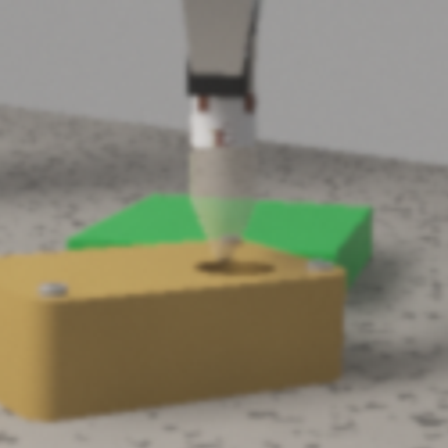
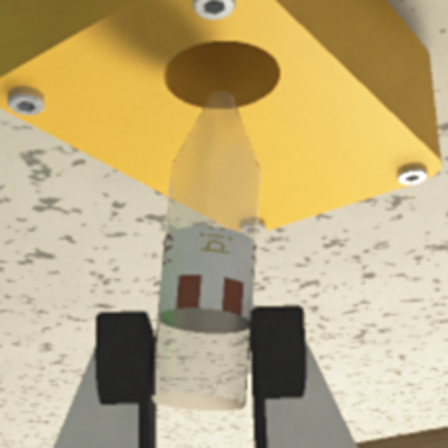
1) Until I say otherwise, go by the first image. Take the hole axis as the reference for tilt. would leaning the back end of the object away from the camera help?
no

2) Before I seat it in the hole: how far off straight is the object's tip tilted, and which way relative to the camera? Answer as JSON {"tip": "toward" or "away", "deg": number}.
{"tip": "toward", "deg": 6}

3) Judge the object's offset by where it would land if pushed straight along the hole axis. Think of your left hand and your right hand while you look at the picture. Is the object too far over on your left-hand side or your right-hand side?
It's too far over on the left-hand side.

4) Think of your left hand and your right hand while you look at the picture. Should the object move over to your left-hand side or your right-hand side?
It should move over to the right-hand side.

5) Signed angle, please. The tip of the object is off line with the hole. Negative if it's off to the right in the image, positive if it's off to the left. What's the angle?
-2°
